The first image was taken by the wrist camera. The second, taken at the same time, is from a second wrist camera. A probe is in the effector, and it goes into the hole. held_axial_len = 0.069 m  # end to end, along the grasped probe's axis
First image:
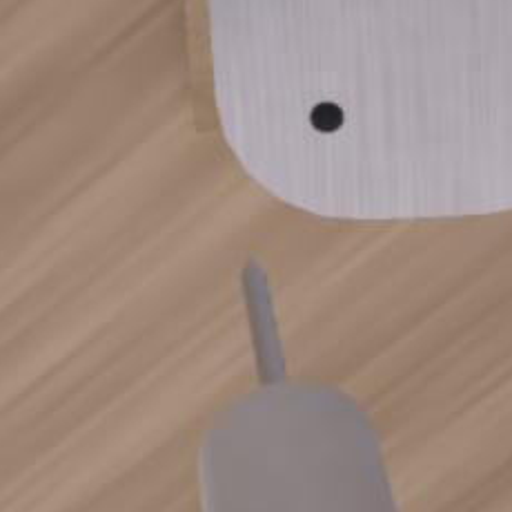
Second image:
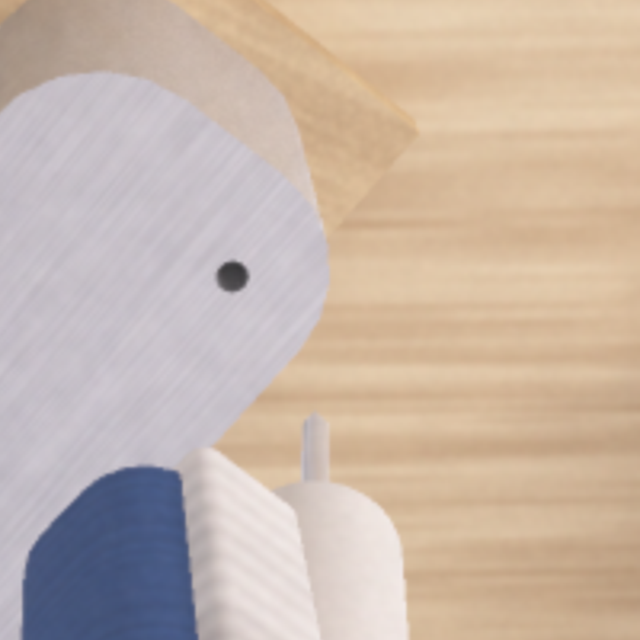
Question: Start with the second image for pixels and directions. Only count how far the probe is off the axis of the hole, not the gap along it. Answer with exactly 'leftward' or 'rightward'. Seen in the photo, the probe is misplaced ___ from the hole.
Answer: rightward
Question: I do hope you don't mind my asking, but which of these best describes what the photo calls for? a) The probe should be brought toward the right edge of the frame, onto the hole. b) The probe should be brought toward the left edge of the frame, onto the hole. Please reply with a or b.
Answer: b
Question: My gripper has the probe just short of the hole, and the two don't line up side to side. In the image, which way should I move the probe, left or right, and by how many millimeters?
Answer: Left, 4.3 mm
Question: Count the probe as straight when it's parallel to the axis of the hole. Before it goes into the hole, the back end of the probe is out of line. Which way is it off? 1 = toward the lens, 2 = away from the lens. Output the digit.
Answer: 1
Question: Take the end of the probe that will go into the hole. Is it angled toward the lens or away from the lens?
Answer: Away from the lens
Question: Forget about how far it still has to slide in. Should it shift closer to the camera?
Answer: Yes
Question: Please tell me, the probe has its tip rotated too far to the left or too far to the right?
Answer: Too far to the right.
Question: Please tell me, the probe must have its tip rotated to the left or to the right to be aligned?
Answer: To the left.
